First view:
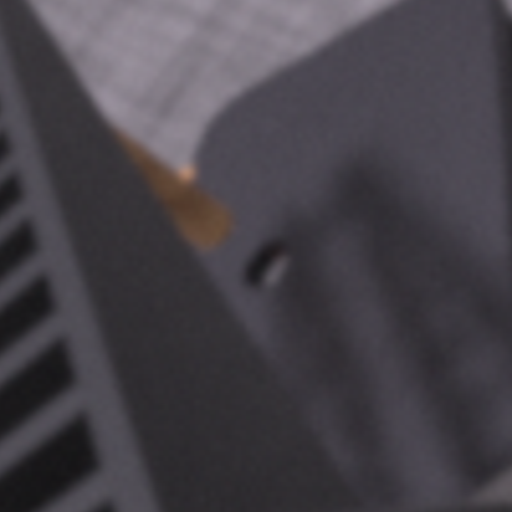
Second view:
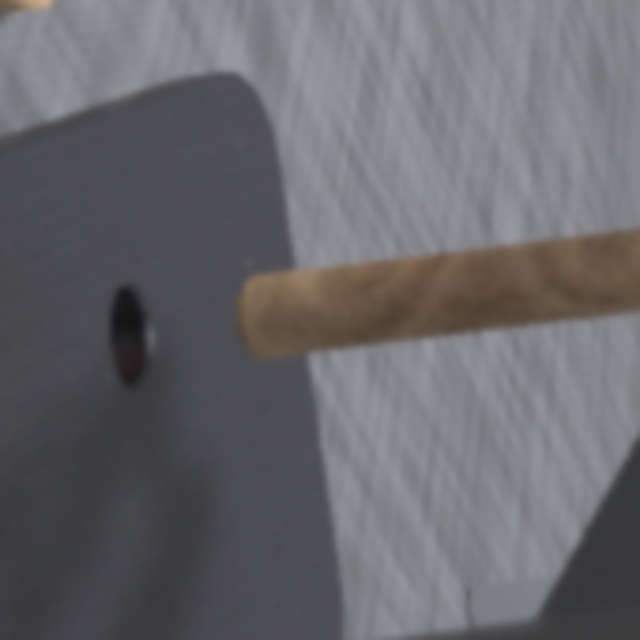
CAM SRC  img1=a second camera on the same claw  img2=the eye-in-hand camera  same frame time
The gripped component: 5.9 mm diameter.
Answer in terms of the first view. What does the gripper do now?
It's lined up and straight, so push it straight in.
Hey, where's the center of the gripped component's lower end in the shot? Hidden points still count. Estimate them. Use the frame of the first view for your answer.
(220,232)
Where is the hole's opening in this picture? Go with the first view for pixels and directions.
(264,263)
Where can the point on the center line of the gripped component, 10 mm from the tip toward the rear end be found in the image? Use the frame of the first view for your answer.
(167,193)
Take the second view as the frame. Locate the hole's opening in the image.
(132,335)
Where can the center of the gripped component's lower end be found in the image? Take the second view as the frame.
(245,319)
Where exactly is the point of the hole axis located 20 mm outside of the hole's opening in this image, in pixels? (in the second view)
(400,302)
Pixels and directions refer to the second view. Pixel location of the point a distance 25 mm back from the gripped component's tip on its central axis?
(586,276)
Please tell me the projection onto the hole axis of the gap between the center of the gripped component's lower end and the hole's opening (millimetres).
9 mm
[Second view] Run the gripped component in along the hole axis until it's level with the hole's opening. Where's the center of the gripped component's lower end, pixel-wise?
(131,333)
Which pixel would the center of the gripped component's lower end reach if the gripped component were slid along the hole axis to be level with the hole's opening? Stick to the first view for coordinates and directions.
(263,264)
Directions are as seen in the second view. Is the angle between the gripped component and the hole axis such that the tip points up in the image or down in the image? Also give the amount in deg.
0.0°
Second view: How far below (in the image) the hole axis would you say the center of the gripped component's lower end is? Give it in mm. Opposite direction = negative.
0
